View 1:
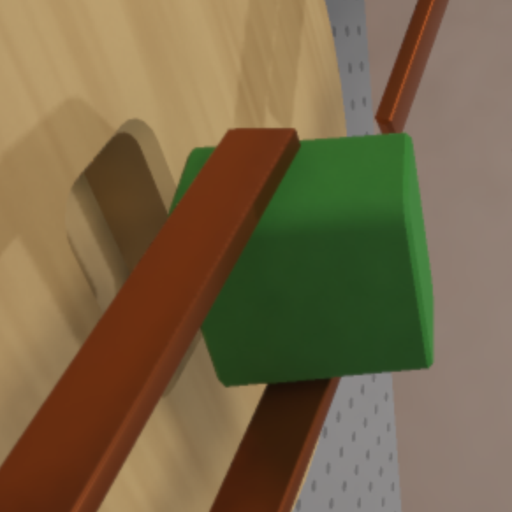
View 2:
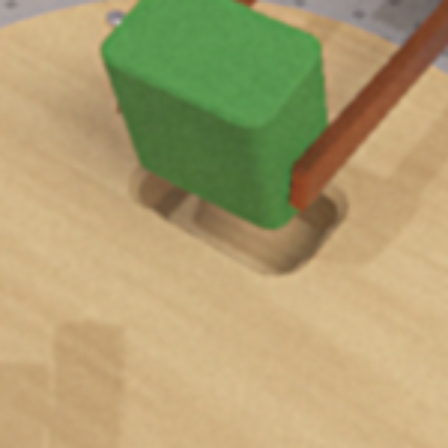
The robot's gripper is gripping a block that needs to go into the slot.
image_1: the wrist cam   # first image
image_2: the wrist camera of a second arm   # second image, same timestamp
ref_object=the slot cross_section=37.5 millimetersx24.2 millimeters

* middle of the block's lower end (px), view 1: (207, 270)
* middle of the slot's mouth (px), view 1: (149, 262)
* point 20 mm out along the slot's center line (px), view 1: (272, 262)
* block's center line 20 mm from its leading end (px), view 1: (337, 259)
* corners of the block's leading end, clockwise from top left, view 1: (192, 144), (241, 307), (222, 392), (164, 223)
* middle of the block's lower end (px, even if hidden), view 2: (233, 159)
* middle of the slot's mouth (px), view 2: (237, 194)
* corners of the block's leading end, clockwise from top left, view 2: (194, 90), (335, 156), (277, 235), (135, 162)
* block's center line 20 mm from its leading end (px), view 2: (219, 94)
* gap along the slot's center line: 9.1 mm
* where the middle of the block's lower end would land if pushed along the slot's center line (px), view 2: (232, 190)
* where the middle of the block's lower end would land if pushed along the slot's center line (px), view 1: (151, 270)
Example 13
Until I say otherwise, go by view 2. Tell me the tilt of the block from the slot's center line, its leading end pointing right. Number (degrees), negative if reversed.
9
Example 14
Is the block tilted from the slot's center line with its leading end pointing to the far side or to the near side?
far side
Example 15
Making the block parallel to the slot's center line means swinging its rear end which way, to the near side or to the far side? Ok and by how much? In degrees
8° to the far side
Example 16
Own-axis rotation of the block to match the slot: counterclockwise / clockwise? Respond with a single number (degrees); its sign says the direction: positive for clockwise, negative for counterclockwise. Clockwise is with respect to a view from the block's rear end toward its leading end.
0
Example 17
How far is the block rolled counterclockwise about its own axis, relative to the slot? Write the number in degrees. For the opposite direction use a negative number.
0
